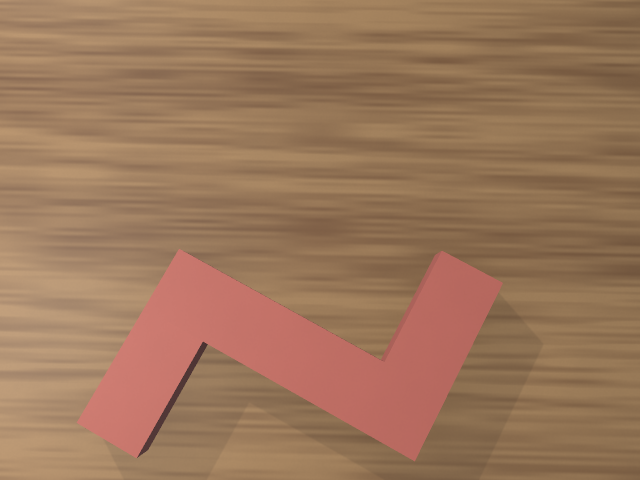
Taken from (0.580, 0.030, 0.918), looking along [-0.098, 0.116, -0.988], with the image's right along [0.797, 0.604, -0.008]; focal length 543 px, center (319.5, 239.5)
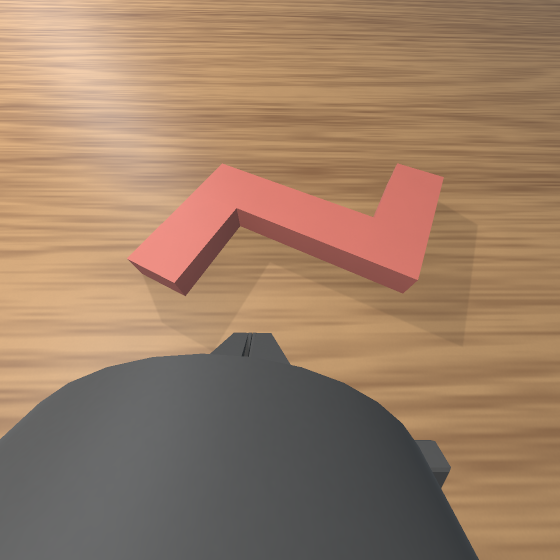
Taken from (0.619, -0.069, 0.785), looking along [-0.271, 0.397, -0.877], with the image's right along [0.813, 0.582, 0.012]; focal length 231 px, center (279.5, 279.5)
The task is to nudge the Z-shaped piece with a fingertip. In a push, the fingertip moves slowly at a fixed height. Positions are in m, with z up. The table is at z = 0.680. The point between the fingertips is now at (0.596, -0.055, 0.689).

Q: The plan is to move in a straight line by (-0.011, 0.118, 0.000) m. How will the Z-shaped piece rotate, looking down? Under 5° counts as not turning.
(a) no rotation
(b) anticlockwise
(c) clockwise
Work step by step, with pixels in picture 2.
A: The push goes from (253, 340) to (356, 178).
In picture 2, it goes mostly up.
The center of mass is at (303, 222).
The push's line passes right of the center of mass.
Pushing up, right of the center of mass, turns it counterclockwise.
Answer: b
